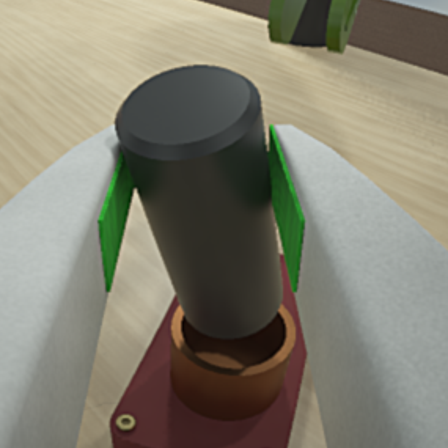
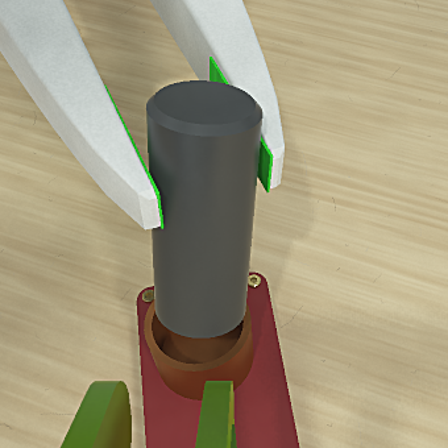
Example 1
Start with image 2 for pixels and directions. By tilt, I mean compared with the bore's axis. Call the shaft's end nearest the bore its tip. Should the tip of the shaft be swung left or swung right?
It should be swung right.
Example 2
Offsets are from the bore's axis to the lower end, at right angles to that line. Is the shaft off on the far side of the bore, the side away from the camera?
No
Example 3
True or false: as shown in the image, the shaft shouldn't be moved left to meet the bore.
False
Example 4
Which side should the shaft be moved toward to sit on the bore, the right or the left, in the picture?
left
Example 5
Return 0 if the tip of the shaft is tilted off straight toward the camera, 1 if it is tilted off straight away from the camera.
0
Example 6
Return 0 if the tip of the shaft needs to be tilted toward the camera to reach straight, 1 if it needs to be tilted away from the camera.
1
